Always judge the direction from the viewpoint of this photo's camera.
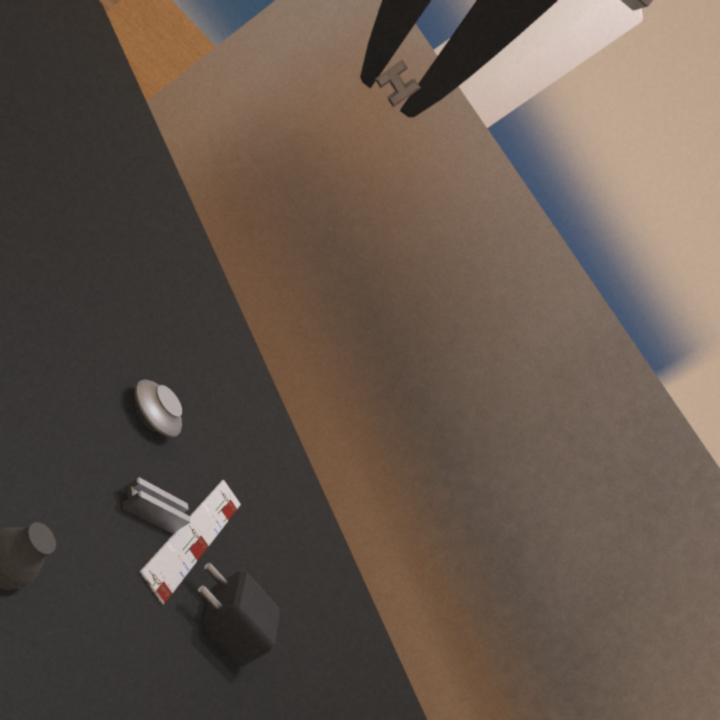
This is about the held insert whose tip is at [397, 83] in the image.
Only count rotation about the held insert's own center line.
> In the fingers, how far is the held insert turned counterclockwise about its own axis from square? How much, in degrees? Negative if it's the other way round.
-20
